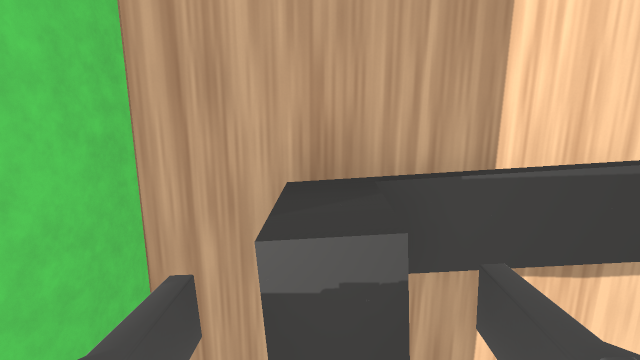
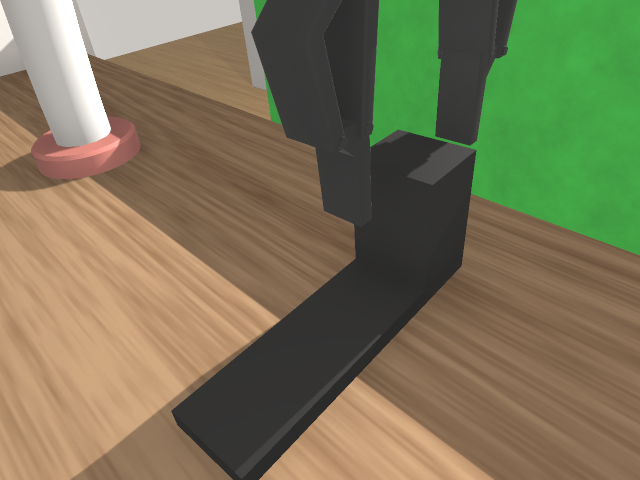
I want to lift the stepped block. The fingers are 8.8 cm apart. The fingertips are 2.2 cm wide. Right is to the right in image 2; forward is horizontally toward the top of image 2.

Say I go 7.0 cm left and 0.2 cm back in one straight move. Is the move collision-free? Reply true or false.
false
